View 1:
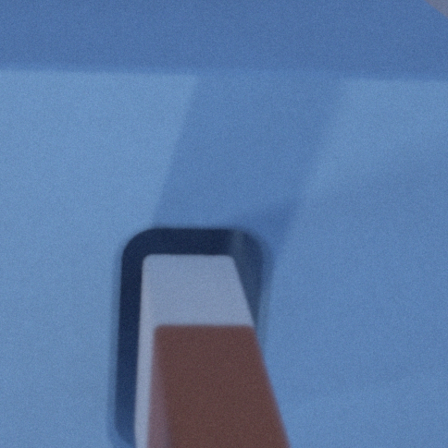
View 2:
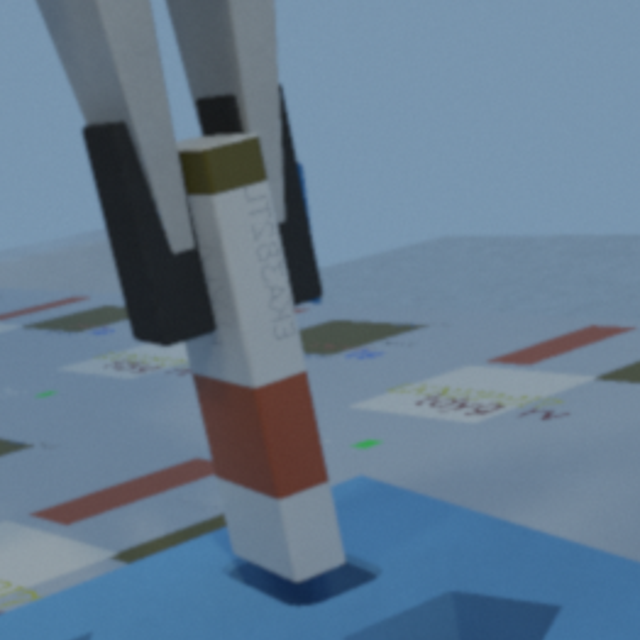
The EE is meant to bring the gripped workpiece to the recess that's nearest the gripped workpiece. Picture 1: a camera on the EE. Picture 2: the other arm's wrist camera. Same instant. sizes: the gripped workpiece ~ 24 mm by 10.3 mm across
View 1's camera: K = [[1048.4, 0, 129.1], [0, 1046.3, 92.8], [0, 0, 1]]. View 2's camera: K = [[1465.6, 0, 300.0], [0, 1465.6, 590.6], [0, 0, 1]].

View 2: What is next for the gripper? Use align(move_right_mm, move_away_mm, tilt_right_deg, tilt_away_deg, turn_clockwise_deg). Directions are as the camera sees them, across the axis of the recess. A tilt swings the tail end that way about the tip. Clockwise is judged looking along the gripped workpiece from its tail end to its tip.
align(1.5, -1.0, 0, 0, 0)
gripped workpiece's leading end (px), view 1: [182, 346]
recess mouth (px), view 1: [187, 347]
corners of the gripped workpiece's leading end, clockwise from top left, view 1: [143, 253], [234, 254], [219, 434], [134, 433]
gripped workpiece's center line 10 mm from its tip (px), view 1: [192, 398]
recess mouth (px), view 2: [299, 570]
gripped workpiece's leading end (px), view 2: [288, 558]
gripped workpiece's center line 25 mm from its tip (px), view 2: [258, 423]
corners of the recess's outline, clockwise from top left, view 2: [219, 567], [296, 537], [385, 573], [302, 608]
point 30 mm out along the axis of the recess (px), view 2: [263, 407]
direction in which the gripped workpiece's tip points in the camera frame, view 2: [0.20, 0.91, 0.37]
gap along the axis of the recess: 2 mm
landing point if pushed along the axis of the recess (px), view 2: [290, 570]
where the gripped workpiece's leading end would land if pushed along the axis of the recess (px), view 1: [181, 336]
